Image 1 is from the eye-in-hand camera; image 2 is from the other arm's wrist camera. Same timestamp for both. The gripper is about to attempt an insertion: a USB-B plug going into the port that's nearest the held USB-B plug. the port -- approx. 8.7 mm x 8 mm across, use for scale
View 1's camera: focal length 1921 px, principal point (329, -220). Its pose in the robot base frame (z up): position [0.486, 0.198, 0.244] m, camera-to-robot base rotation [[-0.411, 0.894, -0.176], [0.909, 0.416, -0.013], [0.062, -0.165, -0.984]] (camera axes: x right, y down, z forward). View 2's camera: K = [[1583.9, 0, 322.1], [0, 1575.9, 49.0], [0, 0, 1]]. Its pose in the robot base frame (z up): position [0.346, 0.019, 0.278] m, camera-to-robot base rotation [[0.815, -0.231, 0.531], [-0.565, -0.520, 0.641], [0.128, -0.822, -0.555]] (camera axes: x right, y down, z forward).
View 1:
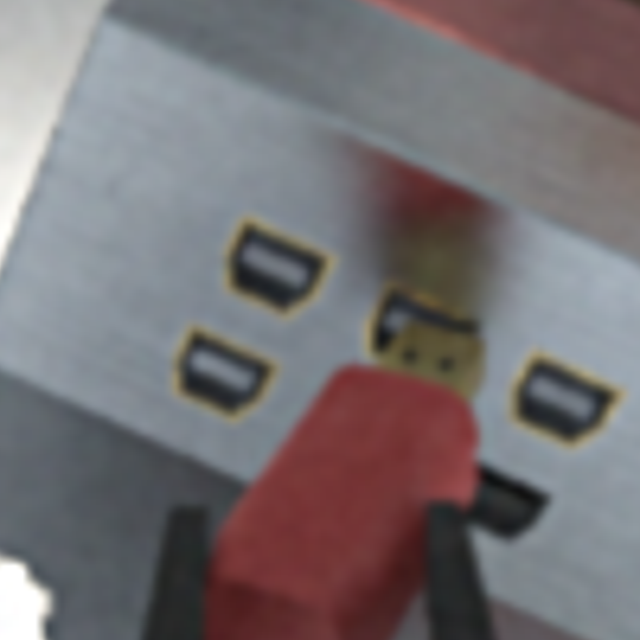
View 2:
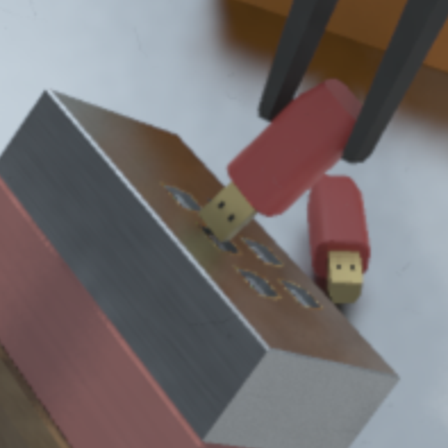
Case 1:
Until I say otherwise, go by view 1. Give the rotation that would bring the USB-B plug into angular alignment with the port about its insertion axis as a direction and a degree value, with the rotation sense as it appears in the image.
clockwise 22.2 deg
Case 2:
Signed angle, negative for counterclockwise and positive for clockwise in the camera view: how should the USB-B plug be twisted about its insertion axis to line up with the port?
22.2°
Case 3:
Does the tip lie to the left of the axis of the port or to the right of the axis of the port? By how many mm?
3.3 mm right
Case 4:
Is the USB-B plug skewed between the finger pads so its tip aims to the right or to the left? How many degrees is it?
23.5 degrees right
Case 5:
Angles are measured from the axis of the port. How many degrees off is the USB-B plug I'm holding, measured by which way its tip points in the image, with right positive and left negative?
12.8°
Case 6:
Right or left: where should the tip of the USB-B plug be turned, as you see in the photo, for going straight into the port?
left
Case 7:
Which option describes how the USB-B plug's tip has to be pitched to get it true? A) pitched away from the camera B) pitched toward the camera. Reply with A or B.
B
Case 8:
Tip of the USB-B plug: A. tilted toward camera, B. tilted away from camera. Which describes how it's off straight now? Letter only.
B
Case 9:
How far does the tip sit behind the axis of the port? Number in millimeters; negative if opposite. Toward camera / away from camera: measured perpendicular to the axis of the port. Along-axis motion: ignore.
1.1
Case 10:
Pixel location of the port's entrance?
(416, 336)
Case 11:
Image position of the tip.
(446, 361)
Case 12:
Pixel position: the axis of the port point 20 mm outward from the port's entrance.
(383, 483)
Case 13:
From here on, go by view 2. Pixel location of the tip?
(216, 226)
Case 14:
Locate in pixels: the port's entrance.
(220, 240)
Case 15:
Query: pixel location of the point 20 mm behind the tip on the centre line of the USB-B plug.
(279, 166)
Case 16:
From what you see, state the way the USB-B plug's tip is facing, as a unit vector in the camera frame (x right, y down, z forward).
[-0.68, 0.67, 0.30]
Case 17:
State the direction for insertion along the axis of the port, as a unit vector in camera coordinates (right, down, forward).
[-0.57, 0.81, 0.15]
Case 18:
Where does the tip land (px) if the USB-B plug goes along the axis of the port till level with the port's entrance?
(213, 231)
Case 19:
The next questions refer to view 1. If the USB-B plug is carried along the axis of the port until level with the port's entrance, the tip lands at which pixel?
(448, 353)
